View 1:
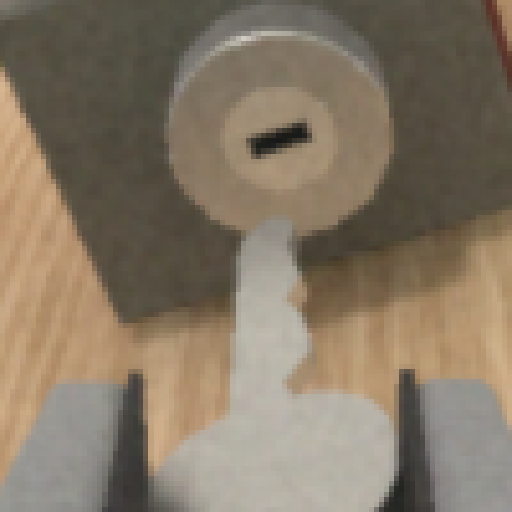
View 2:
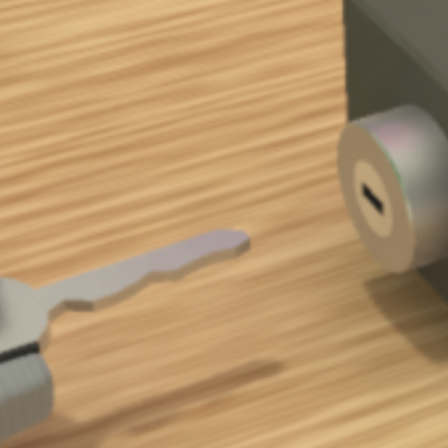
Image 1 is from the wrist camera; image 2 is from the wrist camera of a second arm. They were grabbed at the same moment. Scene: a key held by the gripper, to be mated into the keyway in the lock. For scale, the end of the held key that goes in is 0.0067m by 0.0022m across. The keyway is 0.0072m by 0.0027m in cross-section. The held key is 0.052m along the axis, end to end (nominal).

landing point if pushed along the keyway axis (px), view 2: (372, 198)
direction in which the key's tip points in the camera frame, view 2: [0.84, -0.34, 0.42]
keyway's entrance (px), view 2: (373, 199)
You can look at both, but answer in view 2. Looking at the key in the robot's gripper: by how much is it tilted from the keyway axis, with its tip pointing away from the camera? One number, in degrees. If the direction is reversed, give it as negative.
0
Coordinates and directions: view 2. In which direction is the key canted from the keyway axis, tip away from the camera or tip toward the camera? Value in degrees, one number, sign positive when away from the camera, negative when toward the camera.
0
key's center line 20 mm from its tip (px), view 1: (275, 334)
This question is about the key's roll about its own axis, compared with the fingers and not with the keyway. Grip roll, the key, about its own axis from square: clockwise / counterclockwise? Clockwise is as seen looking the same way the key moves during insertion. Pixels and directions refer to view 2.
counterclockwise
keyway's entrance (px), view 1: (279, 139)
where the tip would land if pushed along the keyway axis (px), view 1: (278, 140)
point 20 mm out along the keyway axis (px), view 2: (258, 236)
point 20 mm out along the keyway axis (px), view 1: (278, 219)
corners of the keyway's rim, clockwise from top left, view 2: (362, 180), (383, 204), (384, 217), (362, 194)
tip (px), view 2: (247, 239)
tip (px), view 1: (276, 228)
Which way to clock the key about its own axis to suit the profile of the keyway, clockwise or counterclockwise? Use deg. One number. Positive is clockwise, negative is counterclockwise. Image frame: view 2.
0
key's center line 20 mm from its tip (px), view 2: (124, 280)
